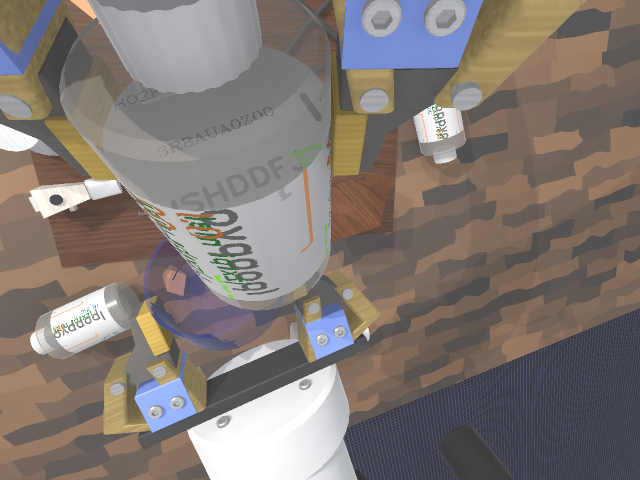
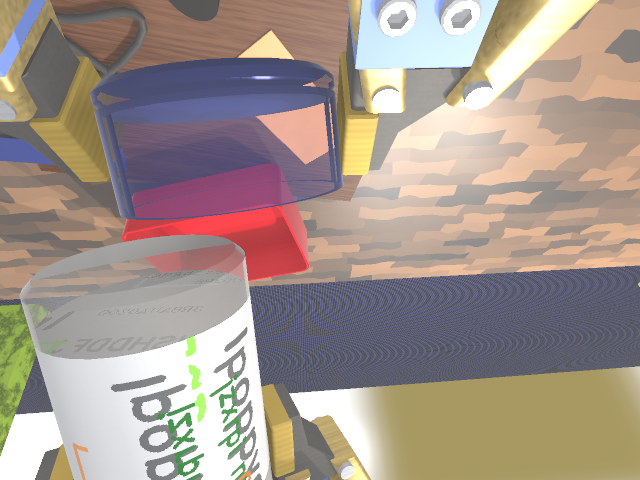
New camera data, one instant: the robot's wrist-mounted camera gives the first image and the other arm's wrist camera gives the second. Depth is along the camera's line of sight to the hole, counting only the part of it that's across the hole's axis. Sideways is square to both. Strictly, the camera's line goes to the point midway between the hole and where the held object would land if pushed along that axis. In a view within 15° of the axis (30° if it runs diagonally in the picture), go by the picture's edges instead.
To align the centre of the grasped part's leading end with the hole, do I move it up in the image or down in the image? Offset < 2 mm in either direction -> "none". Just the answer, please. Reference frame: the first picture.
down
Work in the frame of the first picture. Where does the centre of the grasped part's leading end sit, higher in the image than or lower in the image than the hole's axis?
higher
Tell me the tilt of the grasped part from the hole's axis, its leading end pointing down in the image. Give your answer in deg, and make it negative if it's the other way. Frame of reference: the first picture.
+1
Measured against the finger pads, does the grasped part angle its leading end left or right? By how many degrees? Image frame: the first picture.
right, 2 degrees
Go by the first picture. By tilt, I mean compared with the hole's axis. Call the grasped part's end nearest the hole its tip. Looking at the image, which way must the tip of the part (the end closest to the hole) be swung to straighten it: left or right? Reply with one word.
right
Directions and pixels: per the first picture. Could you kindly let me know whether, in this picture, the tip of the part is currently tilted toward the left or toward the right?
The tip is tilted toward the left.
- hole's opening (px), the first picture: (209, 271)
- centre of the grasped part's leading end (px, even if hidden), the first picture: (265, 248)
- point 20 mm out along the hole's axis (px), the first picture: (188, 248)
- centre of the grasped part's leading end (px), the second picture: (142, 257)
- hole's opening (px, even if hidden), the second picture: (237, 195)
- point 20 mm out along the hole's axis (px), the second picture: (251, 276)
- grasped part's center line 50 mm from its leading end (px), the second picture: (179, 441)
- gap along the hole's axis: 10.8 mm
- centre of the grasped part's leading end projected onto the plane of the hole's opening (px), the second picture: (131, 210)
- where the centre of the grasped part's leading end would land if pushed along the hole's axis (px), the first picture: (270, 260)
